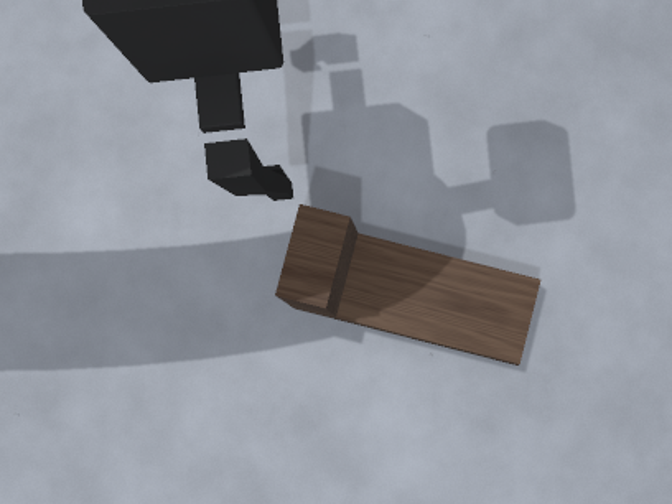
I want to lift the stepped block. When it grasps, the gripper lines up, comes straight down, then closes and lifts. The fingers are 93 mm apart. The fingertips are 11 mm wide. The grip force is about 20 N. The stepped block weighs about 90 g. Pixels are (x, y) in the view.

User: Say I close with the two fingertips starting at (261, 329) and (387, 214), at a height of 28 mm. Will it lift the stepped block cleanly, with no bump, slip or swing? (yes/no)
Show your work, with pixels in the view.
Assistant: Way in: clear.
The fingers overlap it by 25 mm from their tips.
Width at the pads: 53 mm
Once gripped, the pads press on it about 10° from head-on.
Weight: about 90 g
Center of mass: (384, 284), 33 mm horizontally from the middle of where it's gripped
The pads can hold that.
Answer: yes
